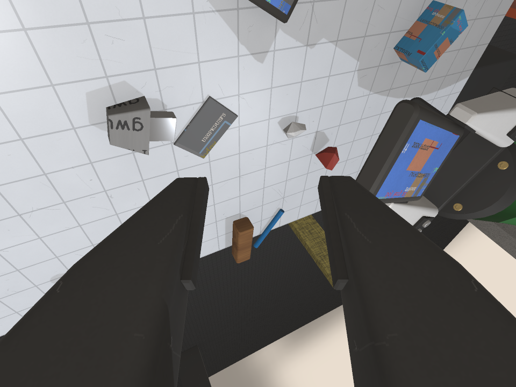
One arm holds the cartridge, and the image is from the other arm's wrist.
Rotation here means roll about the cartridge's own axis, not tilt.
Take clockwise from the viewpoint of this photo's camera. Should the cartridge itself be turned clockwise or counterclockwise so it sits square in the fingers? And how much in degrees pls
Clockwise, 10 degrees
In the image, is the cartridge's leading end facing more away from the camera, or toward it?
Toward
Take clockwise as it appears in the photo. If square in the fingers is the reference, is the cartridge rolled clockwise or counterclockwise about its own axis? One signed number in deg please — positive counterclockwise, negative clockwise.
10
